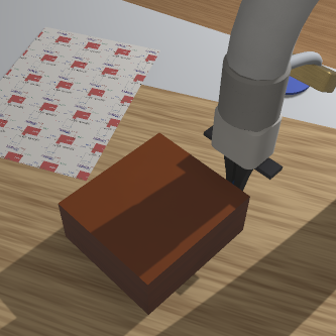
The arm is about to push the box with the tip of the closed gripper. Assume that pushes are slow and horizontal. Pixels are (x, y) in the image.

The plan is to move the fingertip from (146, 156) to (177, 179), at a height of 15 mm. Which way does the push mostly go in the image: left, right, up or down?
right

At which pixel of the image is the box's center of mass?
(154, 217)

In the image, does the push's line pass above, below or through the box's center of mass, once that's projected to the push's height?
Above it

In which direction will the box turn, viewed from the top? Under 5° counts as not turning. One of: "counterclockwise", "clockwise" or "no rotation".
clockwise
